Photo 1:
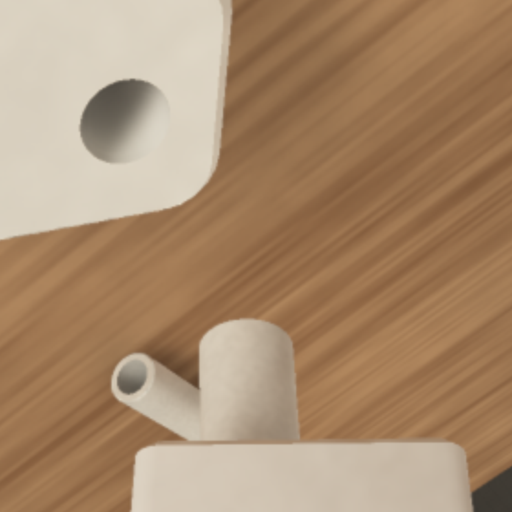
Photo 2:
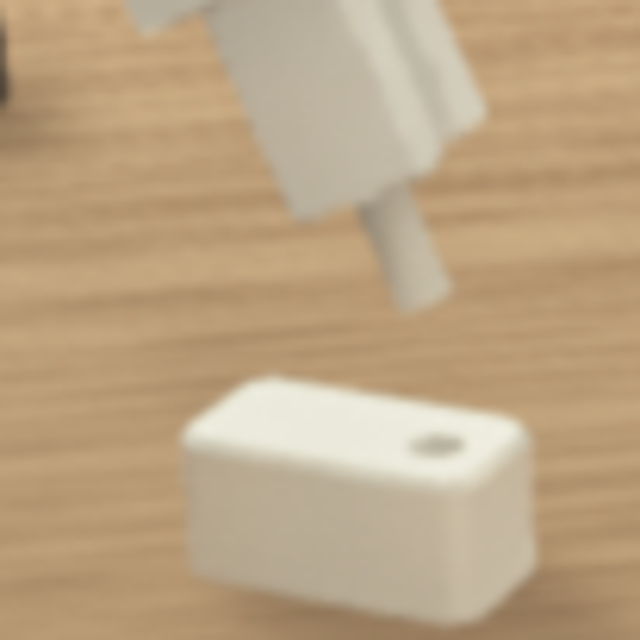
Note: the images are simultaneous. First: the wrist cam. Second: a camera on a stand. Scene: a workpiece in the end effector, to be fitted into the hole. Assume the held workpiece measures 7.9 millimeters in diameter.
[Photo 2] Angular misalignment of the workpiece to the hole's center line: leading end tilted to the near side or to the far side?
near side
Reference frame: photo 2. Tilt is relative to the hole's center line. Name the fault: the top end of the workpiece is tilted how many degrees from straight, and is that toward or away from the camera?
6 degrees away from the camera
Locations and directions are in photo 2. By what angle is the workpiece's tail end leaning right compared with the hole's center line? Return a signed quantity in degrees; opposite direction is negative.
-21
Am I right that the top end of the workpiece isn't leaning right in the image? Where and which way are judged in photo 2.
Yes
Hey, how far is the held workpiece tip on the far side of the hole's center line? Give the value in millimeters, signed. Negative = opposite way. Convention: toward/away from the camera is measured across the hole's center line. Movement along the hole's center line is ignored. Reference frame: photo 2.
-5.5
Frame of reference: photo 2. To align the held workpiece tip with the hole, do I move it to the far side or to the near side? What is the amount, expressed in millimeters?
5.5 mm to the far side
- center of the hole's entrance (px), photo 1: (125, 123)
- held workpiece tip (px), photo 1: (246, 349)
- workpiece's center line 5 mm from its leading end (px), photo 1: (248, 398)
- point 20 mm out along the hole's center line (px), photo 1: (211, 275)
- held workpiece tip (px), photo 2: (424, 299)
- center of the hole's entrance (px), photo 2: (435, 445)
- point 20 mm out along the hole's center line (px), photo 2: (430, 311)
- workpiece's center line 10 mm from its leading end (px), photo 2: (396, 233)
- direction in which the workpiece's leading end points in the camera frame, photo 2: [0.39, 0.91, 0.13]
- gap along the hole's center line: 24.0 mm
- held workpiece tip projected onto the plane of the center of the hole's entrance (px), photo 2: (430, 461)
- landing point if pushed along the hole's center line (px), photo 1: (144, 168)
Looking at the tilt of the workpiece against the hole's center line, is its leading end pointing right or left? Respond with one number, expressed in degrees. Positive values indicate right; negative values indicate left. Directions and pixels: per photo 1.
21
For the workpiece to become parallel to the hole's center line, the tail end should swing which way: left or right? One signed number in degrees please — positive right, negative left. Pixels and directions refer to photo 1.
21
